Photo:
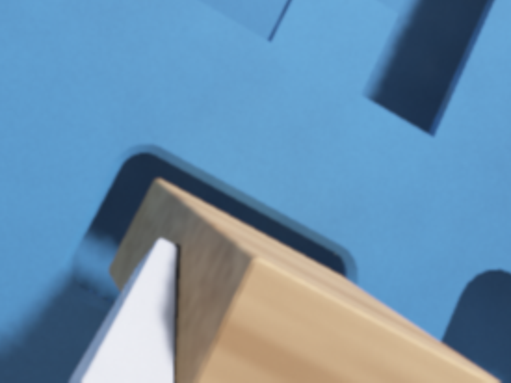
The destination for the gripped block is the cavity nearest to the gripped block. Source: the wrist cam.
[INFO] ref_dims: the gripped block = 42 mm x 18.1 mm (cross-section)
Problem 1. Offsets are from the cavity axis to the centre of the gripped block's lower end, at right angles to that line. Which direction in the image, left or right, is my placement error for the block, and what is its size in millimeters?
Right, 2.1 mm
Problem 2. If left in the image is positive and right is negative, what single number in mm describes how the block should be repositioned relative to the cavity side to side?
+2.1 mm
